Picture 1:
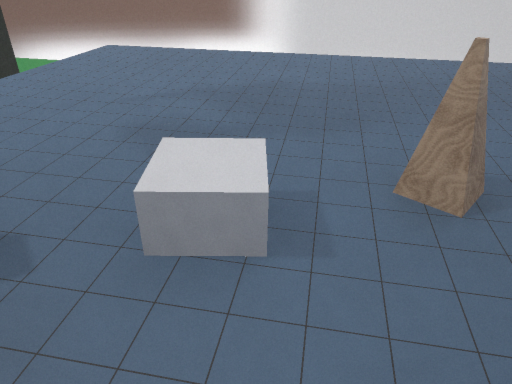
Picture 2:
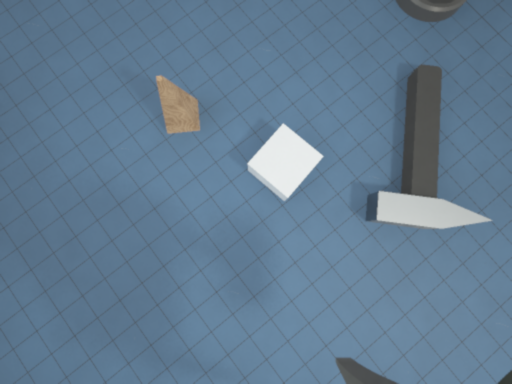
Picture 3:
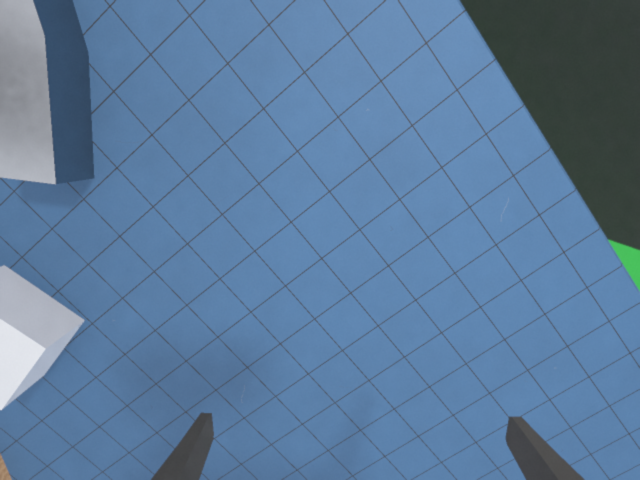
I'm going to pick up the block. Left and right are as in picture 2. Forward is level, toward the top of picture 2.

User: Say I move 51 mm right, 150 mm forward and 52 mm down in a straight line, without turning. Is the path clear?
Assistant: Yes.
